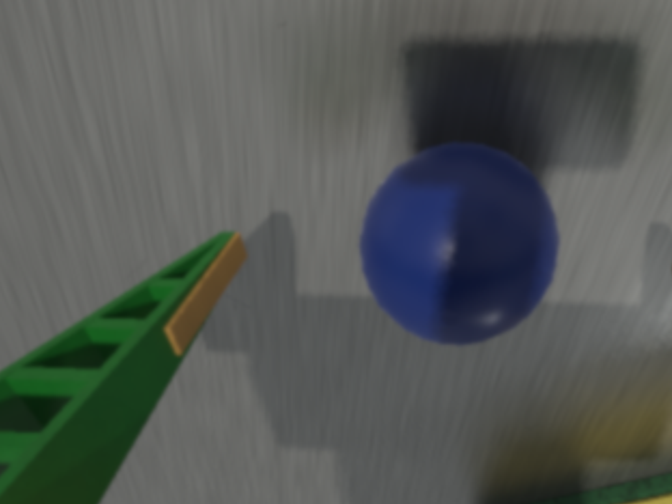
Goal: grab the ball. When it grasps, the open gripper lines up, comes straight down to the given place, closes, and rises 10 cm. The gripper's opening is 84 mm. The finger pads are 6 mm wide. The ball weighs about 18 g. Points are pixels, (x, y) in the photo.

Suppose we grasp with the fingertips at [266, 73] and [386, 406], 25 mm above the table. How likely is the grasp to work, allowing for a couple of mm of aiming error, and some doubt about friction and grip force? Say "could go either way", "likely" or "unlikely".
unlikely
